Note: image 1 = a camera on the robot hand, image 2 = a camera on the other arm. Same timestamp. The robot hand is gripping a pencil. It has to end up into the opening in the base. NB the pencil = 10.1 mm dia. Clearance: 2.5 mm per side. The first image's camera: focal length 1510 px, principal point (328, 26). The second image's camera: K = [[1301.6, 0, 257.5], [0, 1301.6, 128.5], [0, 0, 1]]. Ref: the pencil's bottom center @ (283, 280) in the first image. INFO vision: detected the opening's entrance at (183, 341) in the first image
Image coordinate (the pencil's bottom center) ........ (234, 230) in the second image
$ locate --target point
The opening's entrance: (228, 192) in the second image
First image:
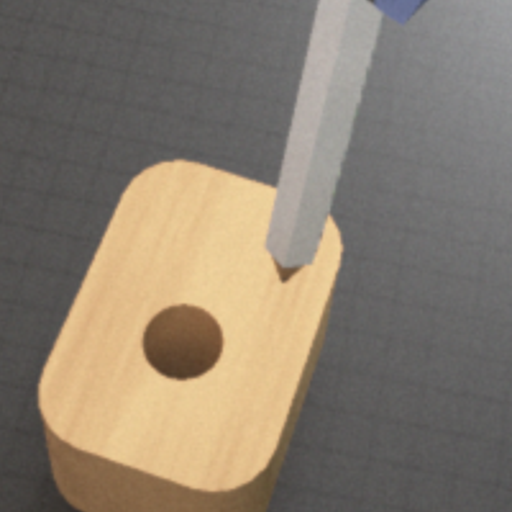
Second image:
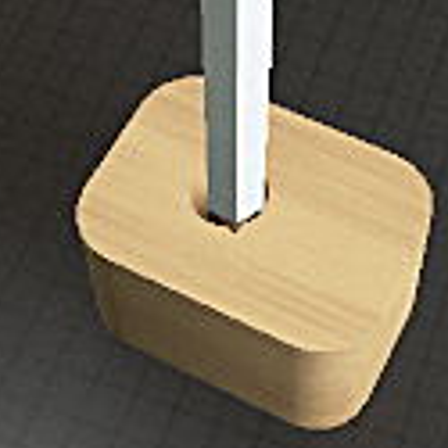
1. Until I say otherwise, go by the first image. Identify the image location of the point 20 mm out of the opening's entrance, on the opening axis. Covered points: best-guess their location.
(183, 295)
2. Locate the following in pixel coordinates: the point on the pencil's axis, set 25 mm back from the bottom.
(301, 209)
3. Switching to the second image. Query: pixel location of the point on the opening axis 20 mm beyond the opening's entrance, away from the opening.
(225, 133)
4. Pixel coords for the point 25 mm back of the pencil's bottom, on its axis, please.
(235, 160)
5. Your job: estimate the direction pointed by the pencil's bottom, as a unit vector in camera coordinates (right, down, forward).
[-0.02, 0.50, 0.87]
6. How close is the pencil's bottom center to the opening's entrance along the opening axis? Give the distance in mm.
17.4 mm
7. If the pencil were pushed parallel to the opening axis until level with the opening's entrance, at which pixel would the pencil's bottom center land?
(236, 277)
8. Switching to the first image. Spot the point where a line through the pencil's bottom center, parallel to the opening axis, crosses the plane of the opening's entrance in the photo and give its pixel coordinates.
(277, 321)
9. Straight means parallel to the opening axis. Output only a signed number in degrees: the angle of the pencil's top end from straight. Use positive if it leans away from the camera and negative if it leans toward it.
2
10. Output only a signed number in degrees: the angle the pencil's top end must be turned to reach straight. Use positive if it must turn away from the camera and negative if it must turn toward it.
-2
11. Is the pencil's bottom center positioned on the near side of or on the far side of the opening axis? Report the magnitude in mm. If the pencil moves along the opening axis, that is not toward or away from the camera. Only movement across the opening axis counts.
Far side, 5.2 mm
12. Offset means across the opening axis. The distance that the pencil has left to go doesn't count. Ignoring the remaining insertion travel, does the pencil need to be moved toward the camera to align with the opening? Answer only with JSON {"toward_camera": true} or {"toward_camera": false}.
{"toward_camera": true}
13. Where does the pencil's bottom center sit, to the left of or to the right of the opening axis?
Right
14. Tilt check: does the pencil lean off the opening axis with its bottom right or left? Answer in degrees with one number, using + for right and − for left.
-3
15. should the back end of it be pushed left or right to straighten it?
left
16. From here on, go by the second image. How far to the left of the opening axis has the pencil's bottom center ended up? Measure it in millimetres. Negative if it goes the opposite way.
-0.7
